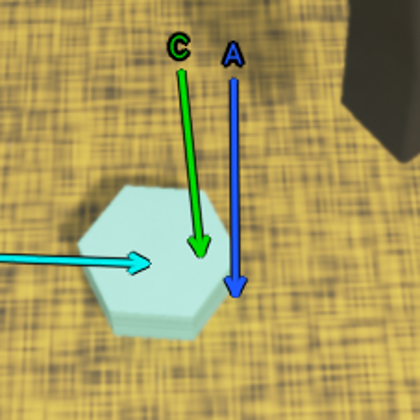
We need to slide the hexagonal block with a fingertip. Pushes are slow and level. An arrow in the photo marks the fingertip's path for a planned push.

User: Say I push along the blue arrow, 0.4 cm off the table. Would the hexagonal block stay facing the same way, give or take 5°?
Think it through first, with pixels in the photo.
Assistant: The push goes from (233, 80) to (235, 294).
In the photo, it goes mostly down.
The center of mass is at (159, 263).
The push's line passes right of the center of mass.
Pushing down, right of the center of mass, turns it clockwise.
Answer: No
